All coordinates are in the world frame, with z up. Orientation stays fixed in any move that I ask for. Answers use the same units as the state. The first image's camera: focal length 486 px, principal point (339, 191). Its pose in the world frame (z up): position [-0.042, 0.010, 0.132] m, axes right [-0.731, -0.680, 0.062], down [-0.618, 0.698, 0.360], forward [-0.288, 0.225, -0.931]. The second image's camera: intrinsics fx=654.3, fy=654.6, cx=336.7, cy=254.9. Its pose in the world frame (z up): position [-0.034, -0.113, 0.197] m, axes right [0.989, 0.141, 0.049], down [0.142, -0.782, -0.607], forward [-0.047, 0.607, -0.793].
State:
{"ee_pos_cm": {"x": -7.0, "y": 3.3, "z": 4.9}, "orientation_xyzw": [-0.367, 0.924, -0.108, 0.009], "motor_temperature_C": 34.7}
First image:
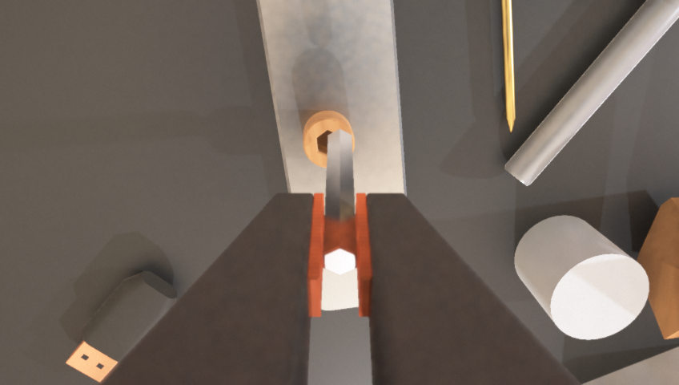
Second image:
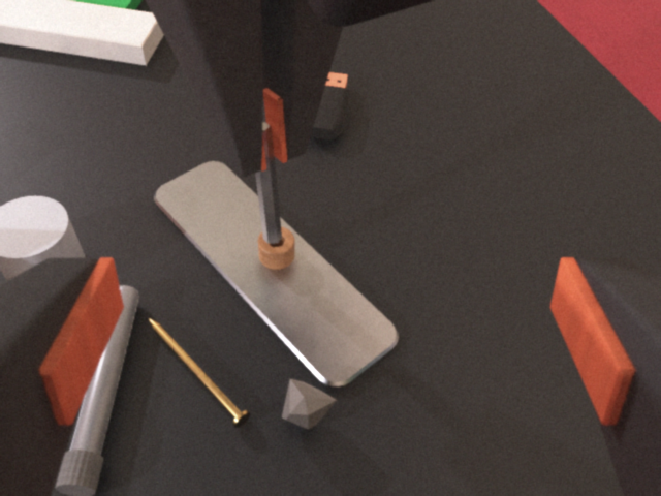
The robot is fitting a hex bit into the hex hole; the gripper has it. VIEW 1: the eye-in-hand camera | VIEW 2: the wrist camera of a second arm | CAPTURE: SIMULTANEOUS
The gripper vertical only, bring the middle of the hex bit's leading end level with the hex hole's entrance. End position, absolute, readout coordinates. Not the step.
{"x": -7.0, "y": 3.3, "z": 4.5}
